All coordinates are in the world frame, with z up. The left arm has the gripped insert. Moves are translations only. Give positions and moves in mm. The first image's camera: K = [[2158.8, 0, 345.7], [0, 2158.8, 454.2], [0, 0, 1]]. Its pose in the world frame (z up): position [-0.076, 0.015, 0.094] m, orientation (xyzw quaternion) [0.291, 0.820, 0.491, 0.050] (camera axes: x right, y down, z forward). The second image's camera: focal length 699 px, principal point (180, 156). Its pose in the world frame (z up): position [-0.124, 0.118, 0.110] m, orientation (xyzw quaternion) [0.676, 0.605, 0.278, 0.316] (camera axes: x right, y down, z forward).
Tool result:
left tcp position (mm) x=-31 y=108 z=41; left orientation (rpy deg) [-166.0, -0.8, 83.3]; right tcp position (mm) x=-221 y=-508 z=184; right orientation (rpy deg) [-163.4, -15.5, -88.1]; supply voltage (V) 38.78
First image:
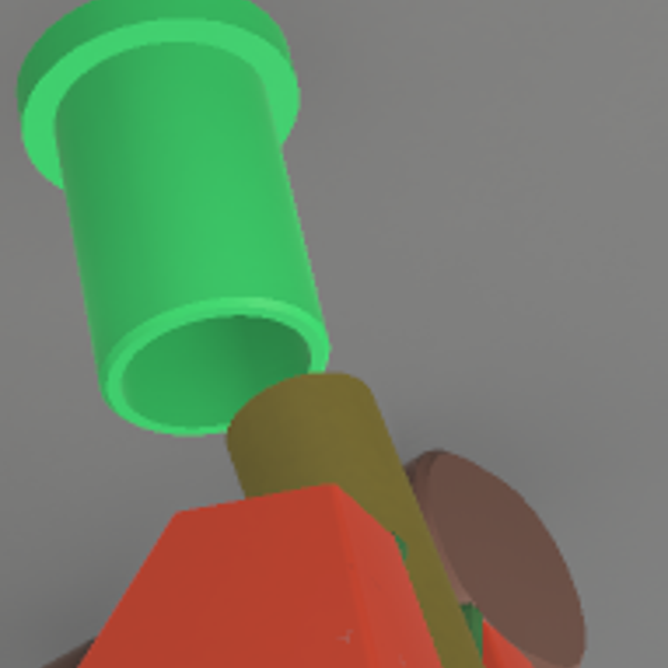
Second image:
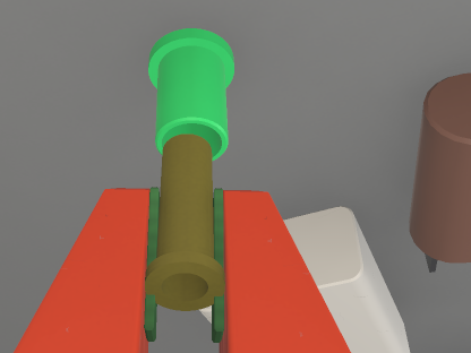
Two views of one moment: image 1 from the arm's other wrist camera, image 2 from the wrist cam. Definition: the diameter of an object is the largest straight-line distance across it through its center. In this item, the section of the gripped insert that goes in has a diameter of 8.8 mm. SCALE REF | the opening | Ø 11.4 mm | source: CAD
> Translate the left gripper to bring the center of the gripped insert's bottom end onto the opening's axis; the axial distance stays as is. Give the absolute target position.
x=-26 y=108 z=41

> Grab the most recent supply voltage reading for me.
38.78 V

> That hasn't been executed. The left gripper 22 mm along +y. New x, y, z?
x=-31 y=130 z=41
